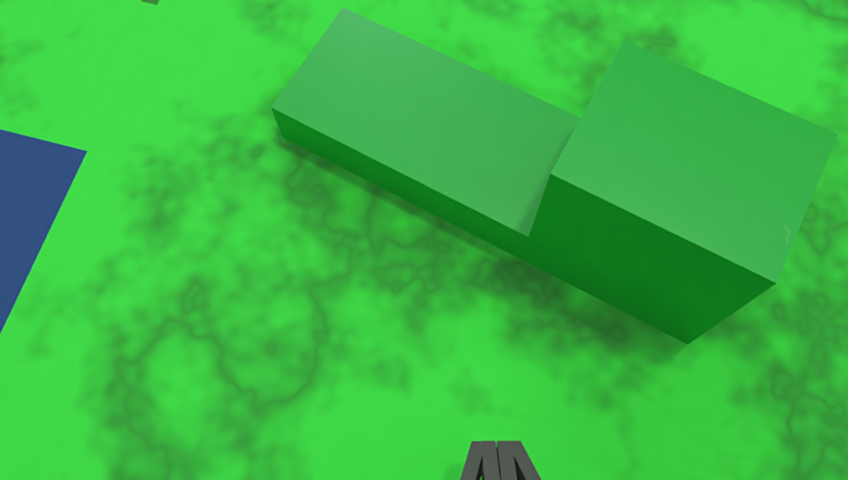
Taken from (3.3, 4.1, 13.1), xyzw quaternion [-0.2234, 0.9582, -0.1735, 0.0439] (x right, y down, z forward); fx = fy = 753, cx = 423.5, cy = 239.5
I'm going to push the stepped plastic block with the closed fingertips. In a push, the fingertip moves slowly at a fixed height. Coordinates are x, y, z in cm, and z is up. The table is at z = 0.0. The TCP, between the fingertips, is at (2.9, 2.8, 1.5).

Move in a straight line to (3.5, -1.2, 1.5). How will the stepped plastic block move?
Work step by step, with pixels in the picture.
The push goes from (495, 450) to (560, 213).
In the picture, it goes mostly up.
The center of mass is at (574, 177).
The push's line passes through the center of mass.
Pushing up, through the center of mass, slides it with almost no turn.
Answer: It slides along with almost no turn.

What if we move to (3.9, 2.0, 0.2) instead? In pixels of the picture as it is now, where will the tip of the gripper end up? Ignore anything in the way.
(456, 389)

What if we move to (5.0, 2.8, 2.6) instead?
(363, 373)

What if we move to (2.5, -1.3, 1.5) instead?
(618, 235)
